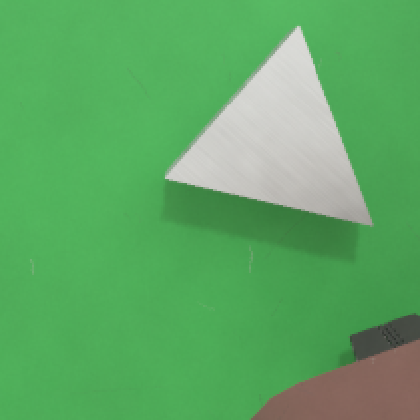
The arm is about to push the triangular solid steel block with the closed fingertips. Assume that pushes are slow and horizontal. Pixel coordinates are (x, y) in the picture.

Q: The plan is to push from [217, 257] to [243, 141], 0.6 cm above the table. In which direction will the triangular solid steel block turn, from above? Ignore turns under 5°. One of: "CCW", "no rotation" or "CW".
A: CW
